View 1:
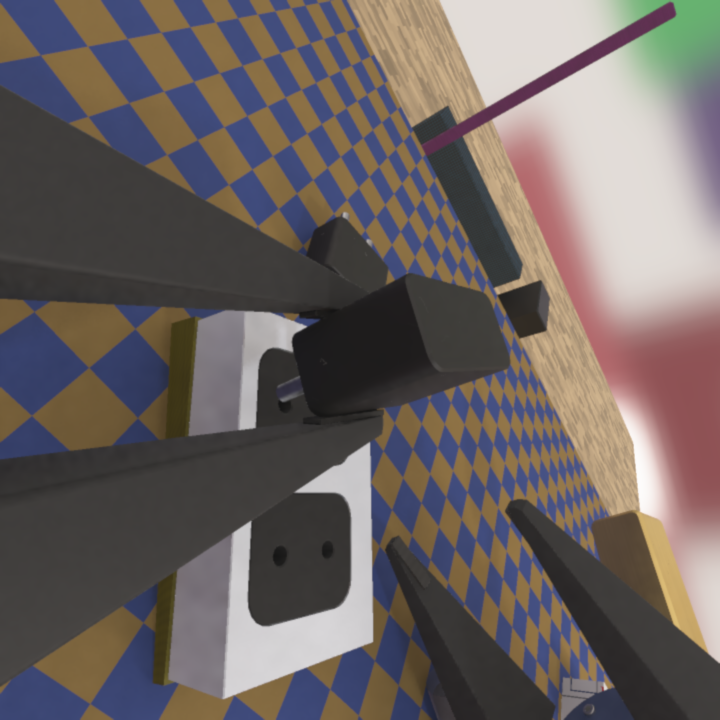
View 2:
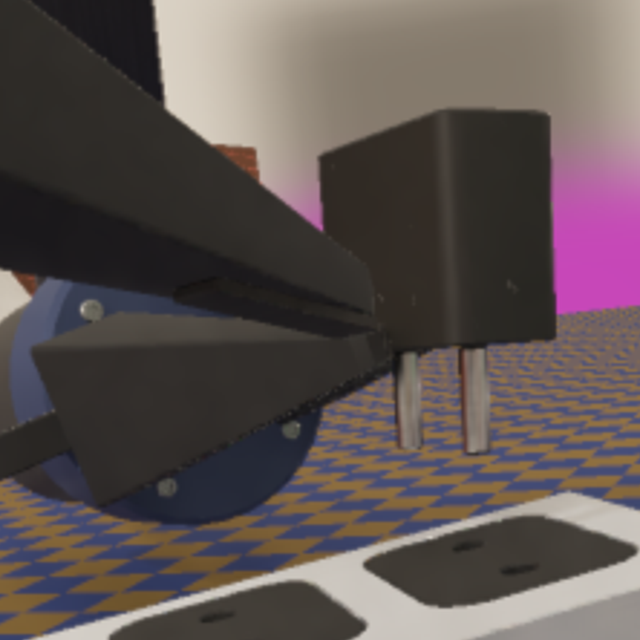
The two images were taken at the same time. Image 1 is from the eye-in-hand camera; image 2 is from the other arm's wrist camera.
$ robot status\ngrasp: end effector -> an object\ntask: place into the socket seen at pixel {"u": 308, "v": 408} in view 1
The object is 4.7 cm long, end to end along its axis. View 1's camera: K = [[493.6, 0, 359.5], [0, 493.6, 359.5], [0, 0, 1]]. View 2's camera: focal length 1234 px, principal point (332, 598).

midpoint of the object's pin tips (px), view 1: (308, 391)
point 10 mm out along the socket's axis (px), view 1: (333, 404)
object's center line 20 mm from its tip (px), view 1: (366, 367)
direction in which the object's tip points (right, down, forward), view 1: [-0.75, 0.33, 0.57]
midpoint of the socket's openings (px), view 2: (492, 556)
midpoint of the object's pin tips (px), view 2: (442, 451)
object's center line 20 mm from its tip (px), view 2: (435, 321)
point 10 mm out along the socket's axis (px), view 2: (480, 491)
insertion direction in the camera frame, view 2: [0.20, 0.94, 0.27]
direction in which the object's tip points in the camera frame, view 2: [0.07, 0.98, 0.19]
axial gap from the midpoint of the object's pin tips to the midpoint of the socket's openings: 14.2 mm
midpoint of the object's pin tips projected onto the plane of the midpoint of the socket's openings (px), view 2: (458, 538)
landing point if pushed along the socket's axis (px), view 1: (270, 398)

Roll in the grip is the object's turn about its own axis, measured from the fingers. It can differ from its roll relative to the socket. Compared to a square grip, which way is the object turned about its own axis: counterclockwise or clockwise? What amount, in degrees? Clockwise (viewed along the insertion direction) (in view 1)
1 degree clockwise

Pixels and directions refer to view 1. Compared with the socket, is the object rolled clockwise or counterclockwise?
counterclockwise

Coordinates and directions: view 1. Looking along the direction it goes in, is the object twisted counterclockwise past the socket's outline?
Yes.

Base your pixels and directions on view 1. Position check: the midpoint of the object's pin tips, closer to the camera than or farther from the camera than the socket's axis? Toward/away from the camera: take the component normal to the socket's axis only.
closer

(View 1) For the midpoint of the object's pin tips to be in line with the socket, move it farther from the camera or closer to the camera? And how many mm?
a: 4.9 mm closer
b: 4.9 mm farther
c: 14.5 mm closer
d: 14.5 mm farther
d

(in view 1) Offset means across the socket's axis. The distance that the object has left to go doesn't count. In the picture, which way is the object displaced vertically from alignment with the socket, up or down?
Up

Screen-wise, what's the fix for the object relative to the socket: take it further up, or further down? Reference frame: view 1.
Take it further down on the screen.

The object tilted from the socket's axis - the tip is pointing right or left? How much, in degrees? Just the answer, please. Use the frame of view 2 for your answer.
7 degrees left

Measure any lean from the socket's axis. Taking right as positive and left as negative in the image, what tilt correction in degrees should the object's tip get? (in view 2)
7°
